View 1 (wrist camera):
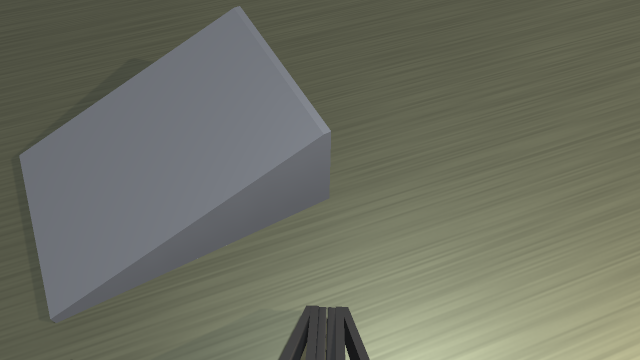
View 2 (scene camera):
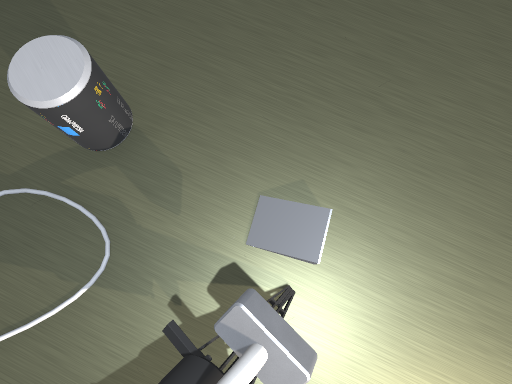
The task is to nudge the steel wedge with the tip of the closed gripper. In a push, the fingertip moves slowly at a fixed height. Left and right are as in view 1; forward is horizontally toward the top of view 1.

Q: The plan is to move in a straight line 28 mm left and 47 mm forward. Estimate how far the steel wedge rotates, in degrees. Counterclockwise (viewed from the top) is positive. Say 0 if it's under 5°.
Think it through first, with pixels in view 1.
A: The push goes from (326, 316) to (231, 157).
In view 1, it goes mostly up.
The center of mass is at (197, 144). Projected to the push's height, it's at (200, 153).
The push's line passes right of the center of mass.
Pushing up, right of the center of mass, turns it counterclockwise.
Answer: 8

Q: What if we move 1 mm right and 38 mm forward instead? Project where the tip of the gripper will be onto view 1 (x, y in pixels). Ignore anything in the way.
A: (329, 182)

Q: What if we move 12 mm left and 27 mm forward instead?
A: (280, 217)

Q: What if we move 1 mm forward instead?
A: (326, 313)
